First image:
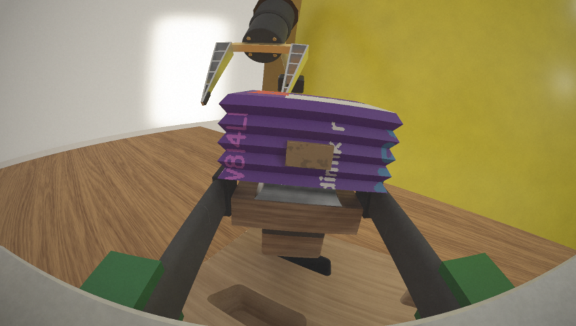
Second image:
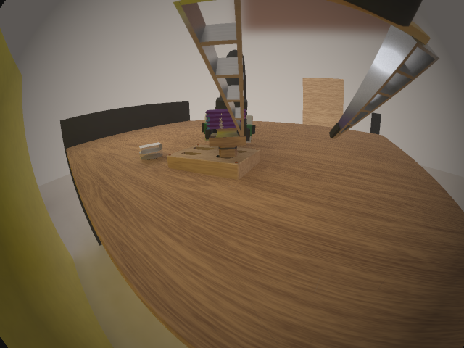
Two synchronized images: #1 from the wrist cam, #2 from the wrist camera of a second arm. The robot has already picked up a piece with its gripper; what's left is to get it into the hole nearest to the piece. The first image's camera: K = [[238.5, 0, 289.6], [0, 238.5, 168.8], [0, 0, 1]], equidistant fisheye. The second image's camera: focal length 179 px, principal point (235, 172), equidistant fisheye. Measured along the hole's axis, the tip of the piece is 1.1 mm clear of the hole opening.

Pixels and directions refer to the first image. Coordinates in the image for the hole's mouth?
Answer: (304, 258)

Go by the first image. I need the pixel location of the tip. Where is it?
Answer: (290, 250)

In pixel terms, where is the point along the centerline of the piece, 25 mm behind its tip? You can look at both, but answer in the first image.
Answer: (295, 209)

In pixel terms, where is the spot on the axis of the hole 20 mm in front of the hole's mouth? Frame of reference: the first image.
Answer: (310, 226)

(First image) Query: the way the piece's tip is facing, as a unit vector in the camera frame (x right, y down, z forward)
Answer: [-0.10, 0.93, 0.34]

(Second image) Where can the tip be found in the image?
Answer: (228, 156)

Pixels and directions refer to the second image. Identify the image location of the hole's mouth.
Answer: (223, 156)

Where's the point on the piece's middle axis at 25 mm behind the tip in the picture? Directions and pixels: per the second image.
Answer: (227, 141)

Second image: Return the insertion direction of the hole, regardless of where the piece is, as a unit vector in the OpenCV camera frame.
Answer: [0.03, 0.93, 0.35]

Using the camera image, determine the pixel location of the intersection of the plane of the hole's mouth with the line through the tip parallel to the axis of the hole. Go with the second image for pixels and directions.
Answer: (228, 157)

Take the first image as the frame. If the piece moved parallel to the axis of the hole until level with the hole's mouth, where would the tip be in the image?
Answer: (290, 252)

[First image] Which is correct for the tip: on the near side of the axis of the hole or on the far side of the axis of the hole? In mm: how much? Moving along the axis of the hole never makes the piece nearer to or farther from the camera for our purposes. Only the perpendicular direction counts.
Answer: 3 mm to the far side

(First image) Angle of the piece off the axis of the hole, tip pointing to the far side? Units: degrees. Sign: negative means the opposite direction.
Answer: 0

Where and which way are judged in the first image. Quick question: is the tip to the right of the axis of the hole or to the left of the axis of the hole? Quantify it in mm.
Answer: 8 mm left

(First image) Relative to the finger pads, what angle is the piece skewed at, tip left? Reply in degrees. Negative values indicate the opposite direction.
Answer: 4

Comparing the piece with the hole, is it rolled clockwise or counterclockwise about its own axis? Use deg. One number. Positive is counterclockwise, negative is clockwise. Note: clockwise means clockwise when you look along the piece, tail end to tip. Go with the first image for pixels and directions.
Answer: 28

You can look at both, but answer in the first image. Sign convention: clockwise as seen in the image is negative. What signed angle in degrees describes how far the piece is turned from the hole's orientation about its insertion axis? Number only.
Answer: 28
